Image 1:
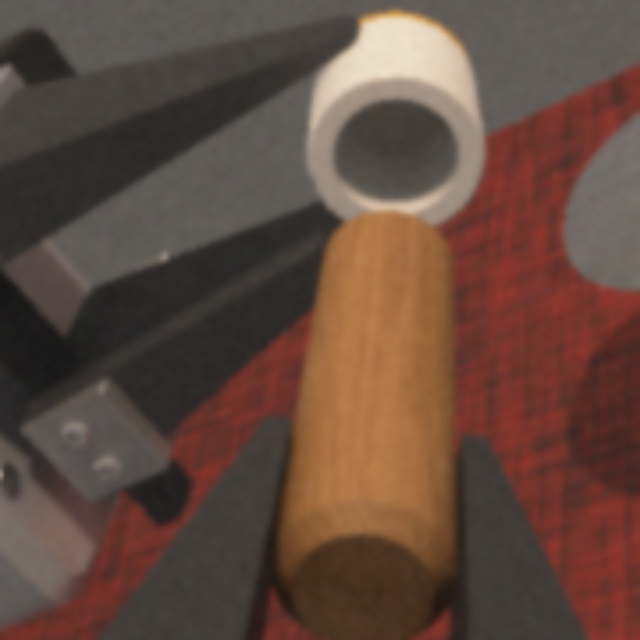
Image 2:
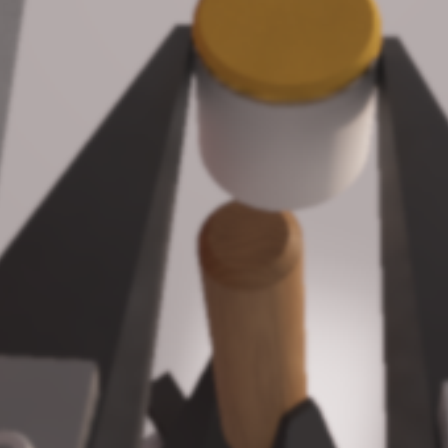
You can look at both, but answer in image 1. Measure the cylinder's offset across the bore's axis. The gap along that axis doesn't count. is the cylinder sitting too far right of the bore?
no
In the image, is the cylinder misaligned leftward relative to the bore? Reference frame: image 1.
Yes
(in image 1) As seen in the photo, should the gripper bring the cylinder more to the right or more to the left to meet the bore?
It should bring it more to the right.
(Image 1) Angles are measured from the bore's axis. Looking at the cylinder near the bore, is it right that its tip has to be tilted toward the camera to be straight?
Yes
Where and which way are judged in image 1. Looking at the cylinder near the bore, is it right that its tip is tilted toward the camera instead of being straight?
No
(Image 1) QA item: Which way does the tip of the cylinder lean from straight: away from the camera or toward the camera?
The tip leans 2.0° away from the camera.
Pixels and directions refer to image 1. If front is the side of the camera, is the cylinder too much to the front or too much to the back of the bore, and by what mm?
Too much to the back, 5.9 mm.
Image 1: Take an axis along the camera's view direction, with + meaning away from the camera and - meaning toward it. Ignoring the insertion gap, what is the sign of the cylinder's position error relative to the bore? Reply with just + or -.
+
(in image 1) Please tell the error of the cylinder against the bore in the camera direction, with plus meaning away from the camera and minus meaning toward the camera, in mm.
+5.9 mm
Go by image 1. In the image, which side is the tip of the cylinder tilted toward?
Right
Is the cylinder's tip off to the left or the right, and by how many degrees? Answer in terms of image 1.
The right, 2.3°
